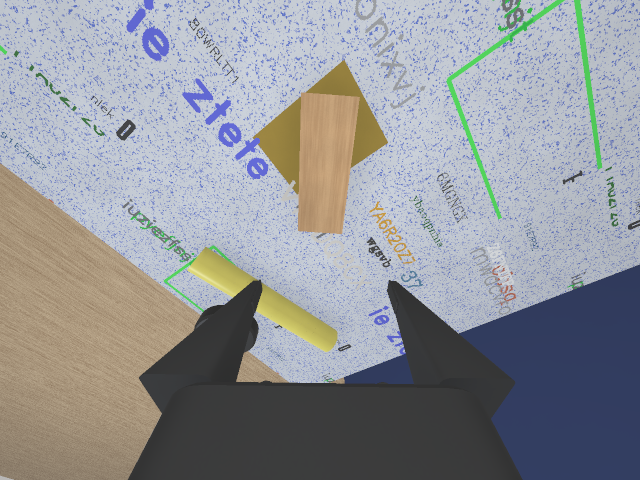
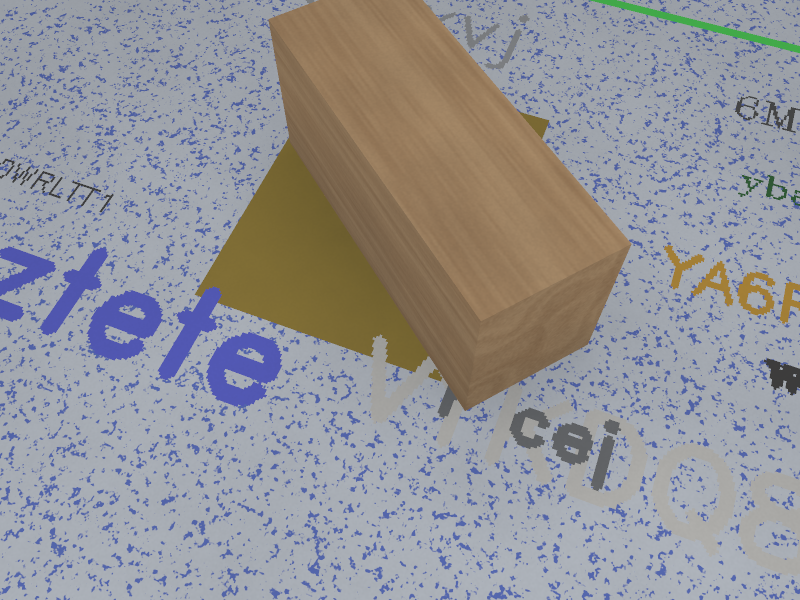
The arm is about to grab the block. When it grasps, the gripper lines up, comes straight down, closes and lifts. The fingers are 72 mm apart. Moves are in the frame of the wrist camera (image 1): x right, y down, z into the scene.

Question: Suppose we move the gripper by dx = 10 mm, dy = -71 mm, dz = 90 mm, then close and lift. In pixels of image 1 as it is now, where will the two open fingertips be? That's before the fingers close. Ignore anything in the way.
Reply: (295, 191) and (372, 191)

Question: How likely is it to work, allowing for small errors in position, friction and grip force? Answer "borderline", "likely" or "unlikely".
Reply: likely
